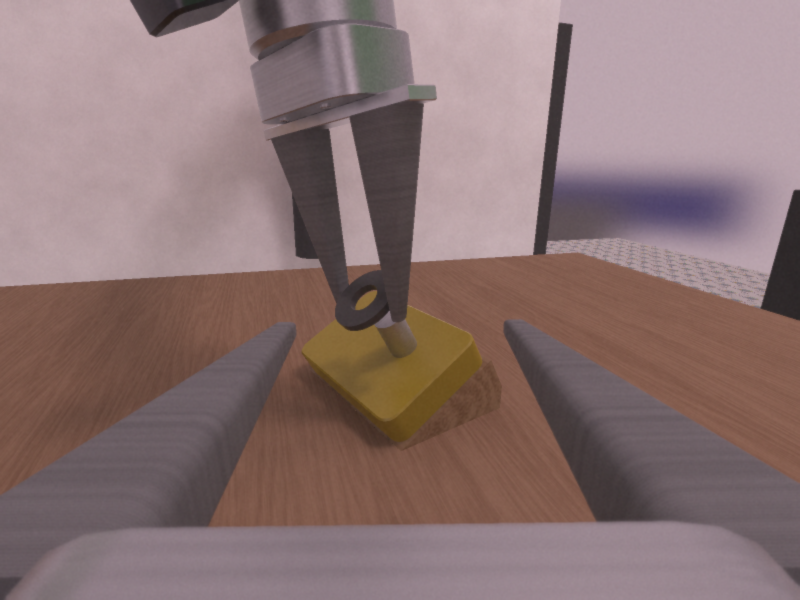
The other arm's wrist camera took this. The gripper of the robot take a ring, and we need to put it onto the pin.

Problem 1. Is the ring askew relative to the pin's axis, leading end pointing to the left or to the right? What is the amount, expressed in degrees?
10° right
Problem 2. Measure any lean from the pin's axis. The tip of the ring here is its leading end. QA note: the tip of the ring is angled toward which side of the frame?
Right
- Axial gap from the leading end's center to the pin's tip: 16.4 mm
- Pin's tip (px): [387, 317]
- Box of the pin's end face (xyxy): [374, 307, 401, 328]
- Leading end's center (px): [368, 302]
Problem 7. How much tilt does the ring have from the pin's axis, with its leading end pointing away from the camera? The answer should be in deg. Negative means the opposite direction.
+5
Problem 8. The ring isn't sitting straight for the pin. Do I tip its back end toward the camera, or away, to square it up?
Away
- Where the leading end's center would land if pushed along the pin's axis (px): [380, 323]
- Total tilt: 11°
